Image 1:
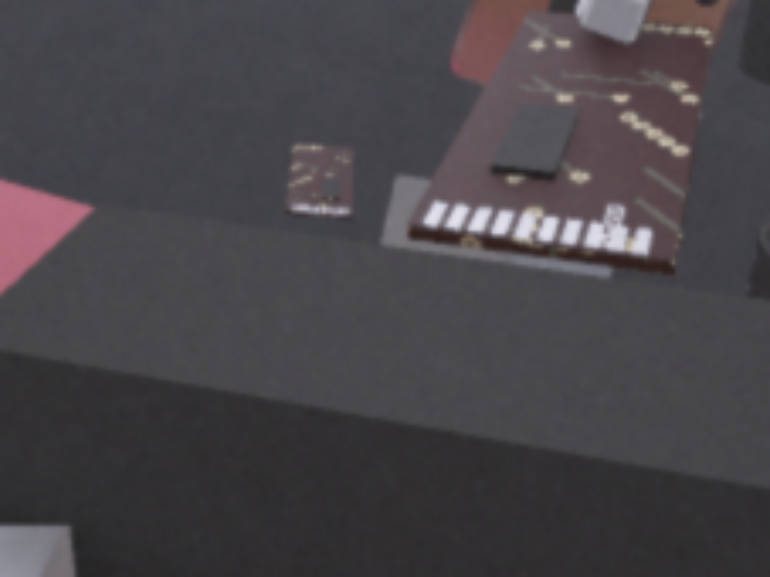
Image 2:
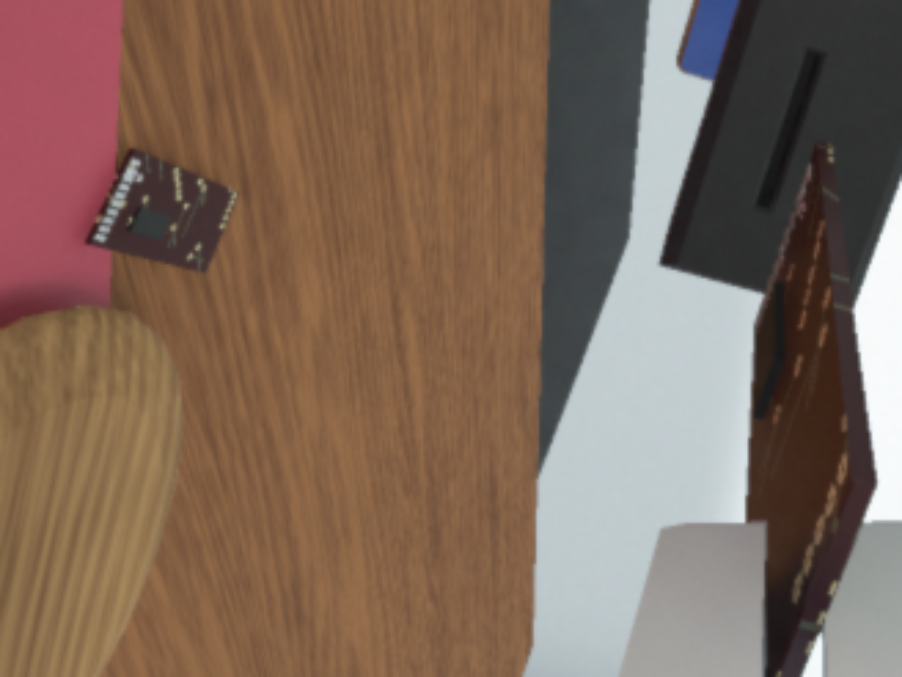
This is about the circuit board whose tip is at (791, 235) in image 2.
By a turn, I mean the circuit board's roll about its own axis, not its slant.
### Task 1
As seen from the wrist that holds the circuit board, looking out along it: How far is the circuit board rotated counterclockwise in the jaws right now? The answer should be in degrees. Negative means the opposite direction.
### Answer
-18
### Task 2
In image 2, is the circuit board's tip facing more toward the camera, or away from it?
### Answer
Away
